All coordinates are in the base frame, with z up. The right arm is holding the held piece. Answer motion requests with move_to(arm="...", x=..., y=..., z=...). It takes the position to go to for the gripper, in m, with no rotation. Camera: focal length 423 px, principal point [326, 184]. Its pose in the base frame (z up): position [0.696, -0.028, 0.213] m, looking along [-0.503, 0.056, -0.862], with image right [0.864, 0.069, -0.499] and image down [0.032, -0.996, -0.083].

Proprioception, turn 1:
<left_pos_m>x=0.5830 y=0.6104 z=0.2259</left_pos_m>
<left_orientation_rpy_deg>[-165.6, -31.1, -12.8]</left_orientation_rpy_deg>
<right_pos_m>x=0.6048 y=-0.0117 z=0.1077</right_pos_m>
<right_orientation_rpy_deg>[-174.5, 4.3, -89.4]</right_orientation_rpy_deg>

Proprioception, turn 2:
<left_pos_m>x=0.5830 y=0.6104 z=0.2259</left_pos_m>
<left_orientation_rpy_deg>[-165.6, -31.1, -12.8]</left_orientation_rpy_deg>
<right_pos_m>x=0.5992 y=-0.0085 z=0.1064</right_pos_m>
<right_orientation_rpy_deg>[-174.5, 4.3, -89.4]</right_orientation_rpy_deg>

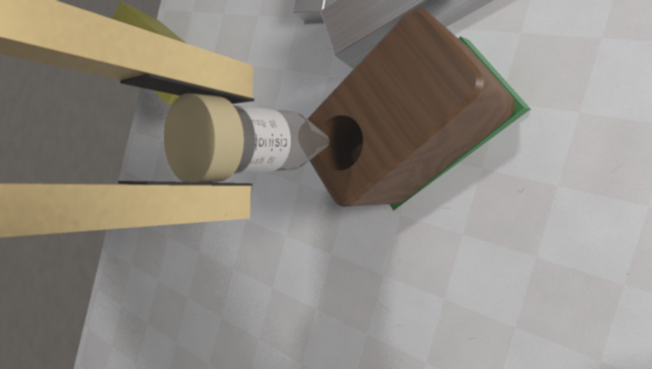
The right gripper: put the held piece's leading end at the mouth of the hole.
move_to(arm="right", x=0.6018, y=-0.0078, z=0.0978)

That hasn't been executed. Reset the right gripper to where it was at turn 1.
move_to(arm="right", x=0.6048, y=-0.0117, z=0.1077)
